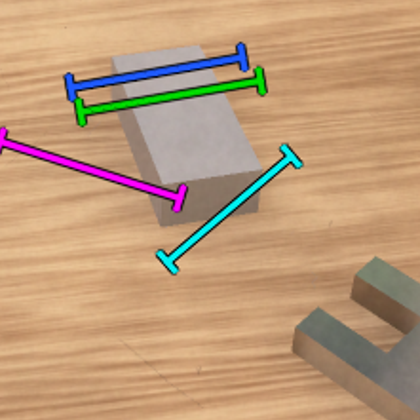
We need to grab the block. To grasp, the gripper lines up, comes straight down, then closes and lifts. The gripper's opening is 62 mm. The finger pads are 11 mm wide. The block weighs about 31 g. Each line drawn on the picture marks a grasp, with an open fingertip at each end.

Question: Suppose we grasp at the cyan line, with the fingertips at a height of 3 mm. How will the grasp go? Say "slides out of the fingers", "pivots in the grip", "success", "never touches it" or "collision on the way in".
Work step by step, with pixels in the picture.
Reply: Open fingertips: (167, 262) and (291, 156)
Way in: clear.
The fingers overlap it by 14 mm from their tips.
They meet a corner or a slope.
That's too steep for friction to hold.
Answer: slides out of the fingers
